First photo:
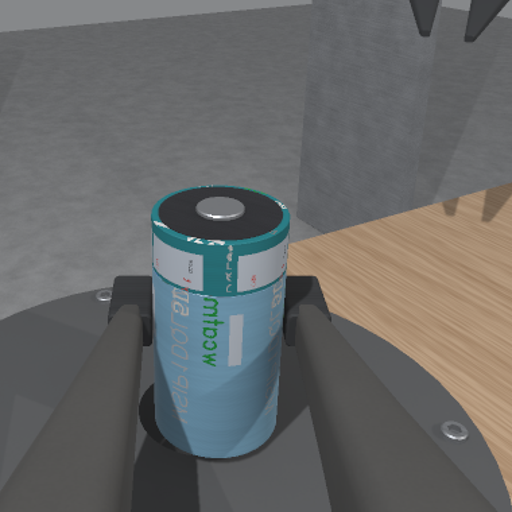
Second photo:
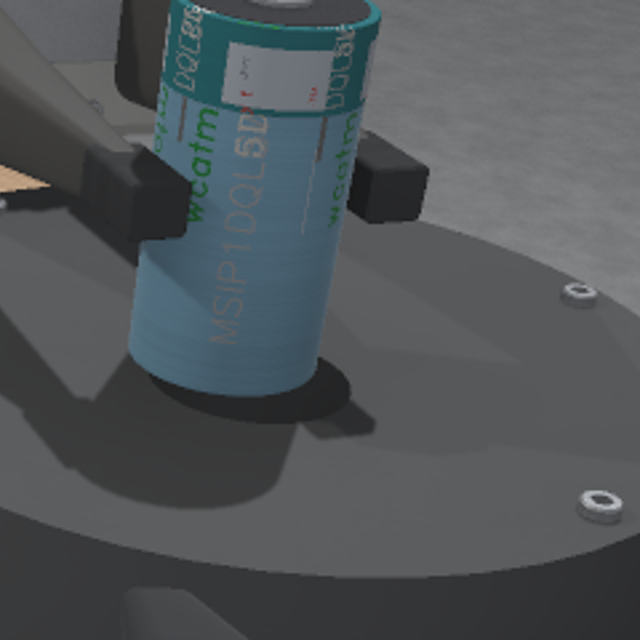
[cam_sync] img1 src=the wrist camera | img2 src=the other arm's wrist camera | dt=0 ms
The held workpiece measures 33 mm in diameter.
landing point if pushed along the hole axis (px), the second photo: (219, 367)
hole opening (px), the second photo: (248, 377)
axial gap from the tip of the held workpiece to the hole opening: 0.0022 m
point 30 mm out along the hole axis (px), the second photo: (276, 212)
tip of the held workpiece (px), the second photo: (221, 356)
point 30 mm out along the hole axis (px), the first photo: (203, 318)
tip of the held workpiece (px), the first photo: (215, 413)
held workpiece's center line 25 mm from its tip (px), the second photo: (242, 219)
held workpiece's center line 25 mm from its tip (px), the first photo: (217, 337)
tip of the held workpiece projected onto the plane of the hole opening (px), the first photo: (215, 420)
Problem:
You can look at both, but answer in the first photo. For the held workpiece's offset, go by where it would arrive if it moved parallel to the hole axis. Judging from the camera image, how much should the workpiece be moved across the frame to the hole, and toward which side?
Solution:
3.6 mm toward the left
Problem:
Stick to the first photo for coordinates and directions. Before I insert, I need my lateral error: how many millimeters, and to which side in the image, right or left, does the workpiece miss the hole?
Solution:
3.6 mm, right
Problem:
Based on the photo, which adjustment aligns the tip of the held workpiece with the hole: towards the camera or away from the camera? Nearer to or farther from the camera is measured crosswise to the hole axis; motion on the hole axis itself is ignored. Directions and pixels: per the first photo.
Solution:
away
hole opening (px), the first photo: (202, 408)
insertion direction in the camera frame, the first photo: [0.00, 0.92, 0.40]
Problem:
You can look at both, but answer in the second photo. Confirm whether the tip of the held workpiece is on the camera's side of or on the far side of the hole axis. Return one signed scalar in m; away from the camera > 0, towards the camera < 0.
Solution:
0.0023
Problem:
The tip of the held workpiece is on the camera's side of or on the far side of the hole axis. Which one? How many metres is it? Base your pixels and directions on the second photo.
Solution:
0.0023 m to the far side
